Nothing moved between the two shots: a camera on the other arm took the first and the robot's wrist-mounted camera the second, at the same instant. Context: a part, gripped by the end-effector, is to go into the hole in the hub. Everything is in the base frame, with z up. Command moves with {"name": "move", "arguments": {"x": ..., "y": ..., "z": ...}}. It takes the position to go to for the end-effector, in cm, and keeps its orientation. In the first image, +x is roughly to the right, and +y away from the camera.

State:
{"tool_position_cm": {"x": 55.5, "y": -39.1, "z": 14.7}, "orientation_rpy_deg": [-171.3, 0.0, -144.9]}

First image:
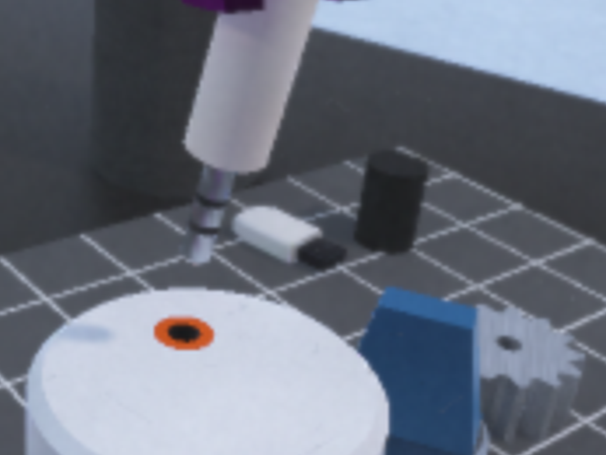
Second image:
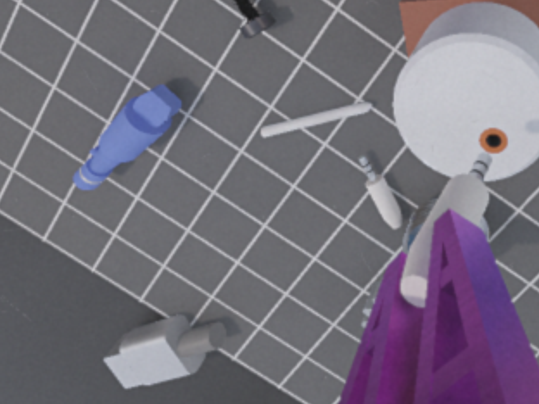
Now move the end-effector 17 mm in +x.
{"name": "move", "arguments": {"x": 57.2, "y": -39.1, "z": 14.7}}

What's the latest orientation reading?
[-171.3, 0.0, -144.9]

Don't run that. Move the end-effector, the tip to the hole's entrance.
{"name": "move", "arguments": {"x": 55.5, "y": -38.8, "z": 13.5}}
